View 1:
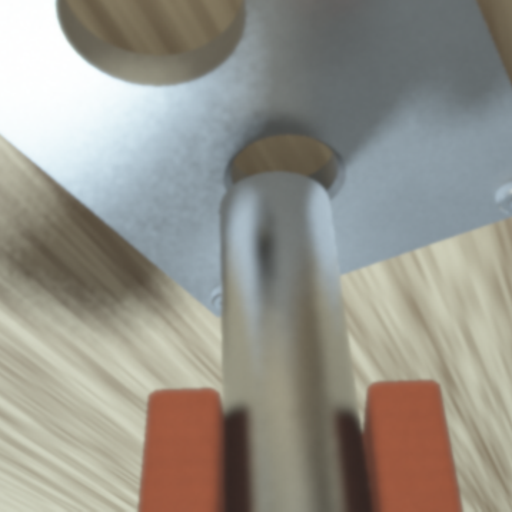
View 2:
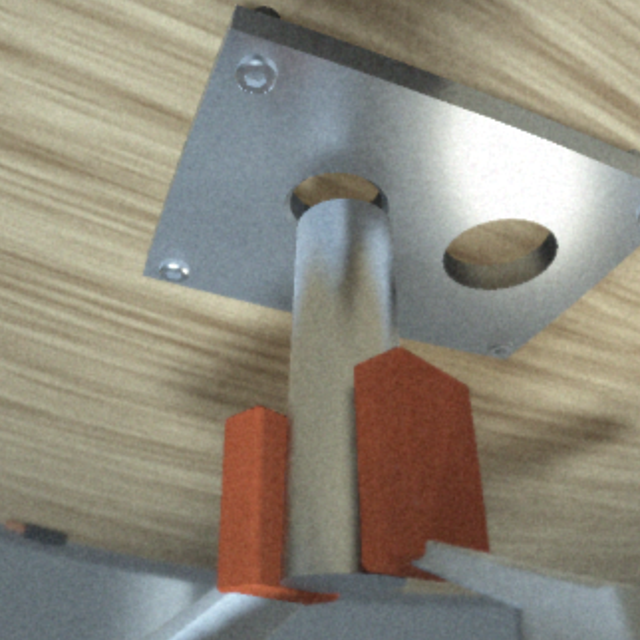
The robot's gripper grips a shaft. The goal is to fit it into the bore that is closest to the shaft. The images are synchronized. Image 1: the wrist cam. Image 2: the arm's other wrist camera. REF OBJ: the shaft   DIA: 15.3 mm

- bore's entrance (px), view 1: x=284, y=178
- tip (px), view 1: x=274, y=208
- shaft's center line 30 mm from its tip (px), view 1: x=290, y=414
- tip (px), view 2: x=345, y=230
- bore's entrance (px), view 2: x=336, y=209
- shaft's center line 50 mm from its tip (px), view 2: x=344, y=545
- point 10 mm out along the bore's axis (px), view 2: x=335, y=257
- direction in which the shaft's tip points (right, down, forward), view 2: [0.03, -0.74, 0.67]
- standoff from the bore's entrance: 5.5 mm
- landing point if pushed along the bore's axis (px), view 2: x=344, y=204
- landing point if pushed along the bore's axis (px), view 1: x=272, y=178
